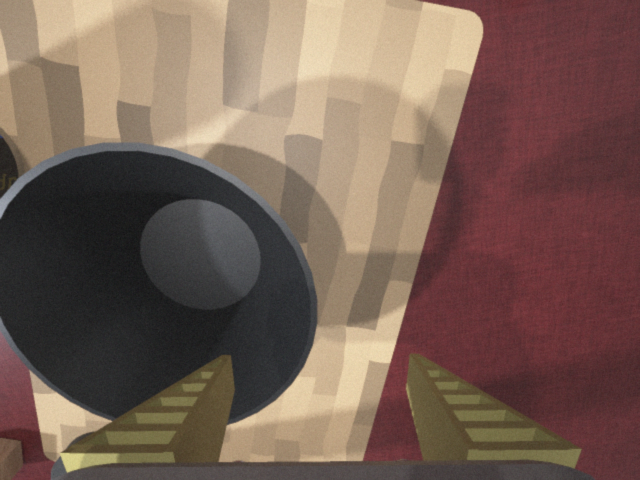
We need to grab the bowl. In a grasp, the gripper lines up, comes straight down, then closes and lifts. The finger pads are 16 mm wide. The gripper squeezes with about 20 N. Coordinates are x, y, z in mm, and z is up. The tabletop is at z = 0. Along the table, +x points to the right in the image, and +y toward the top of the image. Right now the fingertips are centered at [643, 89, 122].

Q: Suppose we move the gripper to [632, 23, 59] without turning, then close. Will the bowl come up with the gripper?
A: No.

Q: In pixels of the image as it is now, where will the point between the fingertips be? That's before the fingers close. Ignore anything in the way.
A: [303, 383]

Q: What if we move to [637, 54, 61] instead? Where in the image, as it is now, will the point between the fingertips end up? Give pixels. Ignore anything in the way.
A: [310, 343]

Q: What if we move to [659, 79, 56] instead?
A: [349, 302]

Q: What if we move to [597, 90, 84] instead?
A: [226, 313]

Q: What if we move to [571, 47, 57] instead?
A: [201, 349]

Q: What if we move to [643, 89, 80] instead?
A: [320, 311]

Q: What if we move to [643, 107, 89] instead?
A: [320, 286]

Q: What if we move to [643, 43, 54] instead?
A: [319, 351]

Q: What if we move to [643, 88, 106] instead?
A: [320, 346]
